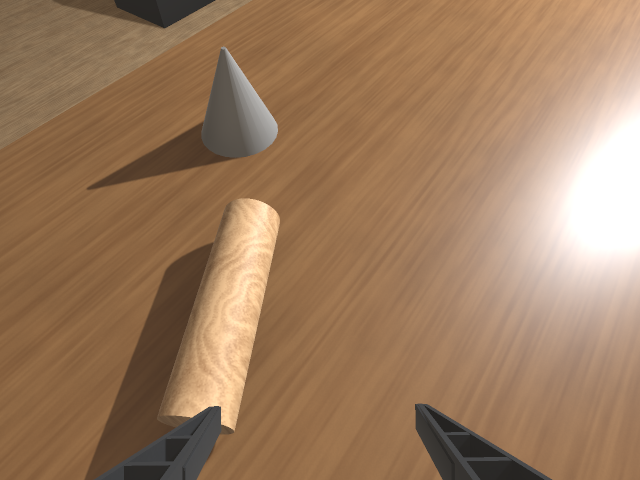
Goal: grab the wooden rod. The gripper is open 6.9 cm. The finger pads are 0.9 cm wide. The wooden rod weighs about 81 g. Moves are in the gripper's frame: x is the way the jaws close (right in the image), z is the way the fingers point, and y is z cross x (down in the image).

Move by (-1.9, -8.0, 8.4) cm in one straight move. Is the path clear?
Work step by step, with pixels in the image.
Path of the gripper's tip: (318, 417) to (283, 210)
Height above the table: 7.4 cm to 5.1 cm
Nothing is in the way.
Answer: Yes.

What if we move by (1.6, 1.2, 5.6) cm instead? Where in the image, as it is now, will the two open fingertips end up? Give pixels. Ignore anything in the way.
(280, 395) and (421, 393)

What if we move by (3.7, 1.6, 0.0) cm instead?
(326, 463) and (519, 461)

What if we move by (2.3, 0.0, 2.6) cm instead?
(290, 391) and (454, 389)

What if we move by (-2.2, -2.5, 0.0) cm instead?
(158, 349) and (352, 347)

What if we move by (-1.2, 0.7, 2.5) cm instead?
(206, 410) and (372, 408)

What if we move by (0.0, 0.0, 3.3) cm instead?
(238, 386) and (397, 384)

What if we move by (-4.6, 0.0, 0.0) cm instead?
(91, 420) and (286, 417)
